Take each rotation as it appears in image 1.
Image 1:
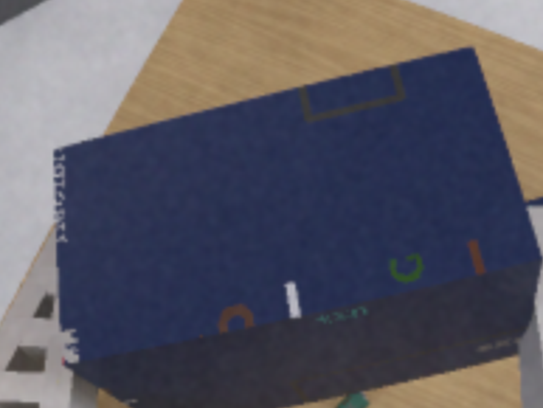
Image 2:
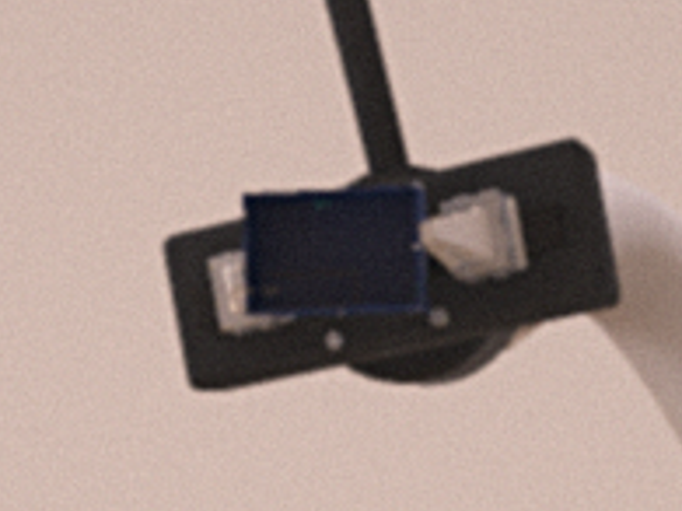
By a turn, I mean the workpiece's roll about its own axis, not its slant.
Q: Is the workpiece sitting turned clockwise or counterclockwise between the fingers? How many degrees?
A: 10.0° counterclockwise
